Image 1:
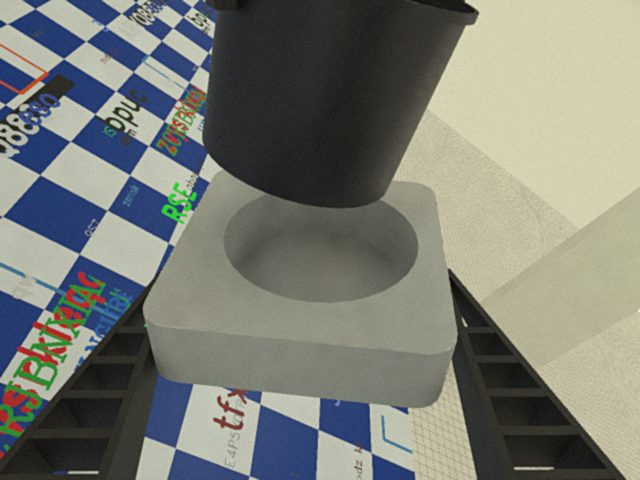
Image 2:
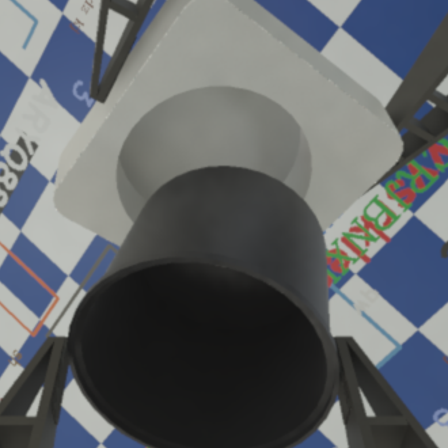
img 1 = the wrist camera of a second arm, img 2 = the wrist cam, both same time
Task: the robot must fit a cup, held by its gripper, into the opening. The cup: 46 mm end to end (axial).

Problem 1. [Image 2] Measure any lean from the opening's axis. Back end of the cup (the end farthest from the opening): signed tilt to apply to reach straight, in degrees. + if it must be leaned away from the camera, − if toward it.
7°
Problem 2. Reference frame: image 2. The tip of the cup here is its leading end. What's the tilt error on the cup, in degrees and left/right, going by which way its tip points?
12° right
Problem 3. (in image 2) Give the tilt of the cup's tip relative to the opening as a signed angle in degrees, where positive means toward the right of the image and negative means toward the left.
+12°
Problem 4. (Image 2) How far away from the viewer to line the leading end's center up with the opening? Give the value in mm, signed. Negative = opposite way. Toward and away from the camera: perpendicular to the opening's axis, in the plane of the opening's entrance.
-10.0
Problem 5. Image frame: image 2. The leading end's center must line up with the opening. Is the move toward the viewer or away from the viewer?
Toward
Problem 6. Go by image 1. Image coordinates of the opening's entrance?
(321, 235)
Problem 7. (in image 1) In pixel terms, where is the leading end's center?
(298, 154)
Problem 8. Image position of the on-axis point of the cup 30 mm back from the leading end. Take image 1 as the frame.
(332, 39)
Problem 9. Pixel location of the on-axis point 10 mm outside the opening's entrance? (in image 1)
(322, 204)
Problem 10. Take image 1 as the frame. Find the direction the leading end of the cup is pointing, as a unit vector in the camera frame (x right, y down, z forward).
[-0.28, 0.79, 0.54]
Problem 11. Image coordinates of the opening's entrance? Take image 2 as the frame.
(214, 178)
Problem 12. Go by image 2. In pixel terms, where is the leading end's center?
(228, 254)
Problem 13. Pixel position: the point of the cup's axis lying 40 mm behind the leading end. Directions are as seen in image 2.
(203, 355)
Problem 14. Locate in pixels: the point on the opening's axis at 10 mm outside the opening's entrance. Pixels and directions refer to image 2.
(217, 199)
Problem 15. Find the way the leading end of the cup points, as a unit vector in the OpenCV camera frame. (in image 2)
[0.18, -0.59, 0.79]
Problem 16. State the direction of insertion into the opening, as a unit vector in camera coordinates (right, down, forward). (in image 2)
[-0.06, -0.67, 0.74]
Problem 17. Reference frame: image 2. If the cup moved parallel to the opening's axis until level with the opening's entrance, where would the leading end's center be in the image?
(221, 208)
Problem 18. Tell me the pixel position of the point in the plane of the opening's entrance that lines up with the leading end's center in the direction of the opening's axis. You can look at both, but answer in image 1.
(297, 219)
